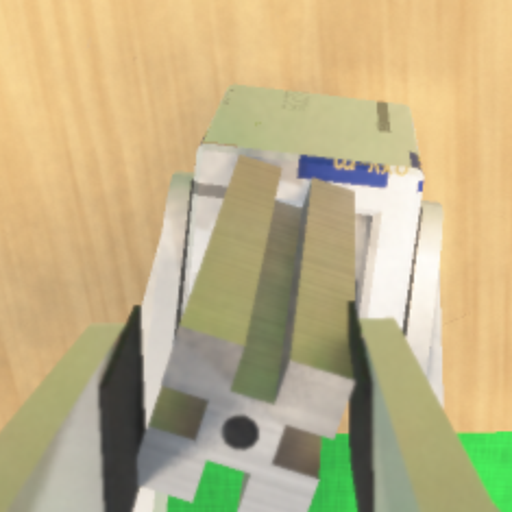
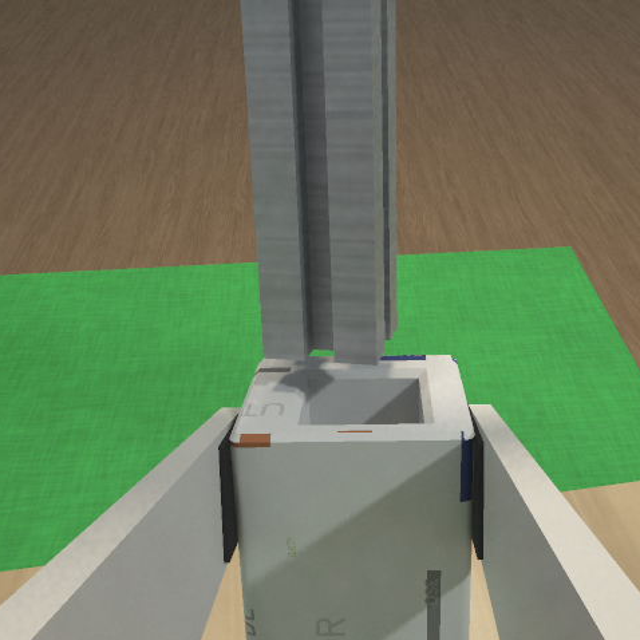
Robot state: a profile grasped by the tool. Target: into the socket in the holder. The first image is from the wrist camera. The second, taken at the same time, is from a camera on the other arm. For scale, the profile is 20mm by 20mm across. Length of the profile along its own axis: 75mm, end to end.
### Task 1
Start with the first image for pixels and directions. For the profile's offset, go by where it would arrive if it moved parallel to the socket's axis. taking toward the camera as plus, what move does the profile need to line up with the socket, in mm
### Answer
-8.7 mm
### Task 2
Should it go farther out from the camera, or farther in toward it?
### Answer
Farther out from the camera, 8.7 mm.
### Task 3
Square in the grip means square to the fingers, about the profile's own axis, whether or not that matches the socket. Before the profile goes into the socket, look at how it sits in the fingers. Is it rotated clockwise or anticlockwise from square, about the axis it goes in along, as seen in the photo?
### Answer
It's rotated clockwise from square.
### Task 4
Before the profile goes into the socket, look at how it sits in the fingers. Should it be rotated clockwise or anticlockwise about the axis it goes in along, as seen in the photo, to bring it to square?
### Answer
It should be rotated anticlockwise.
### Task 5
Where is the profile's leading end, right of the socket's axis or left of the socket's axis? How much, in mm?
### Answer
5.4 mm left
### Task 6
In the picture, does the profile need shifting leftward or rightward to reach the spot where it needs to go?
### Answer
It needs shifting rightward.
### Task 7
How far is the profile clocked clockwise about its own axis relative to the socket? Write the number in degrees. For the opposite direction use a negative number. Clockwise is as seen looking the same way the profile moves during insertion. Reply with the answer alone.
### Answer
+11
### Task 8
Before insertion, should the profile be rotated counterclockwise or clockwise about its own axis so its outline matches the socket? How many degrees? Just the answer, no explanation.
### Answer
11° counterclockwise
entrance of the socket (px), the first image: [305, 267]
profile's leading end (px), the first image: [278, 227]
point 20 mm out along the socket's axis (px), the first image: [300, 310]
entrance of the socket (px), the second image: [362, 394]
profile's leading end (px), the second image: [333, 341]
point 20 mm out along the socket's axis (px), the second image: [359, 284]
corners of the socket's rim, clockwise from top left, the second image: [307, 372], [418, 370], [425, 419], [296, 421]
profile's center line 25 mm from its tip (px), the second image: [329, 206]
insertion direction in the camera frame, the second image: [0.01, 0.95, 0.32]
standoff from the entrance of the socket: 6.6 mm
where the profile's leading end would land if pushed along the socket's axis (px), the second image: [335, 375]
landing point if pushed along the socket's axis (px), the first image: [281, 215]
